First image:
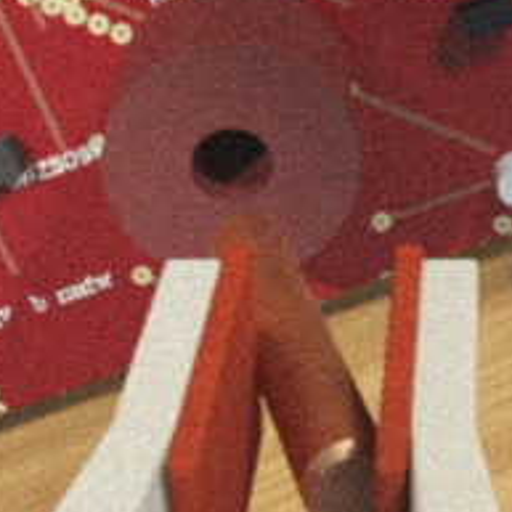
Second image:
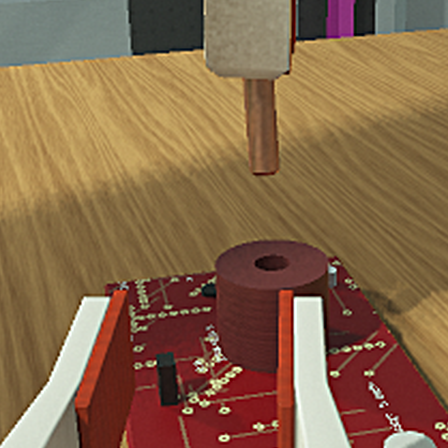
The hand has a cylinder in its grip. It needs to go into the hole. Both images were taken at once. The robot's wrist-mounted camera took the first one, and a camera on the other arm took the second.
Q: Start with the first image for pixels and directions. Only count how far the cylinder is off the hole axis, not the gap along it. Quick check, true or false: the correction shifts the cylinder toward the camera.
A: False

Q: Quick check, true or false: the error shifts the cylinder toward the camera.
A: True

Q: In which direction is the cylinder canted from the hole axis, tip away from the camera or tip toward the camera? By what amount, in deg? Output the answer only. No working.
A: Away, 5°

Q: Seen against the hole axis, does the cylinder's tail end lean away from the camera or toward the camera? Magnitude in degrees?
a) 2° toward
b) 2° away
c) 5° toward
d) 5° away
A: c

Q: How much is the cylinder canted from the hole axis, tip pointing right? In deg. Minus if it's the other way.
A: -9

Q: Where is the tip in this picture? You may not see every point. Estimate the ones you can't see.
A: (245, 244)

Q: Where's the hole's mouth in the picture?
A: (231, 165)

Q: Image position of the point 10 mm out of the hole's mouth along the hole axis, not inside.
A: (229, 221)

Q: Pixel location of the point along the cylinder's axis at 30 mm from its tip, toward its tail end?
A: (335, 451)

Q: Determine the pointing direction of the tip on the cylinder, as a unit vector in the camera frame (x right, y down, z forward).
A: [-0.28, -0.30, 0.91]

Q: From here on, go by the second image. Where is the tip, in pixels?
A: (265, 173)

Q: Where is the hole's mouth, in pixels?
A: (272, 262)

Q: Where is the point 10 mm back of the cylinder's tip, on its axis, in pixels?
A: (260, 113)

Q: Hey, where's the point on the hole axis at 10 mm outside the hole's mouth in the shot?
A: (271, 209)

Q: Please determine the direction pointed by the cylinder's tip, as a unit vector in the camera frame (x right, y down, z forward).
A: [0.06, 0.97, 0.23]

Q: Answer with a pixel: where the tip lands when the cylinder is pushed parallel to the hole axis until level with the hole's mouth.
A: (267, 259)

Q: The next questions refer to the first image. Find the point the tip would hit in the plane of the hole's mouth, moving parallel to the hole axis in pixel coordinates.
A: (248, 152)

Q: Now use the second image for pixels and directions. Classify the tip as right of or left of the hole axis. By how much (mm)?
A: Left, 0.9 mm

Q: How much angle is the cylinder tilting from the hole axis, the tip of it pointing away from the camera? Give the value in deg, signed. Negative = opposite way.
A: -10

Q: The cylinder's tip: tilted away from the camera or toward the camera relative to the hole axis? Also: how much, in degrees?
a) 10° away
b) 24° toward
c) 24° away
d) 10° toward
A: d
